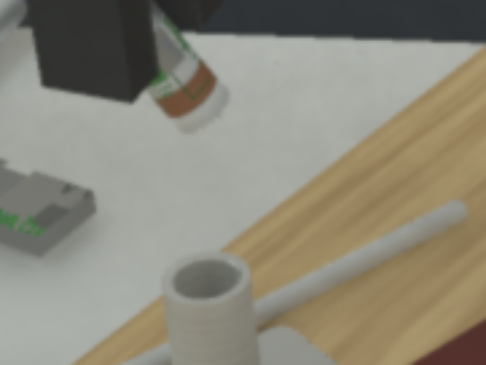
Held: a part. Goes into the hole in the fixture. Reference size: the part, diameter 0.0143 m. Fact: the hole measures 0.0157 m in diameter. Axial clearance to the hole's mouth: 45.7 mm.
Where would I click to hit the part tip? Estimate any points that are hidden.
(205, 112)
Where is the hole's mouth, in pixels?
(205, 277)
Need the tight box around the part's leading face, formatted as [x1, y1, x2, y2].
[179, 89, 231, 135]
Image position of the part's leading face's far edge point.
(203, 96)
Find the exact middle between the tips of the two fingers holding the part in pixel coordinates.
(135, 46)
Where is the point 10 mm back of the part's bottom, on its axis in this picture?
(179, 81)
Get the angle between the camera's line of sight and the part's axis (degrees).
64
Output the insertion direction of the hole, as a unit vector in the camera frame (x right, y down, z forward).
[0.04, 0.87, 0.49]
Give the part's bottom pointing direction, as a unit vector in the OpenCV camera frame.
[0.52, 0.72, 0.46]
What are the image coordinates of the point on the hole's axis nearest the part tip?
(185, 114)
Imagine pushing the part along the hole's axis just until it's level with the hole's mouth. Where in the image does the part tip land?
(225, 275)
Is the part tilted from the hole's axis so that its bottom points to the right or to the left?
Right
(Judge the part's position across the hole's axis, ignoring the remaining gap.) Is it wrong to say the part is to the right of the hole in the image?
No
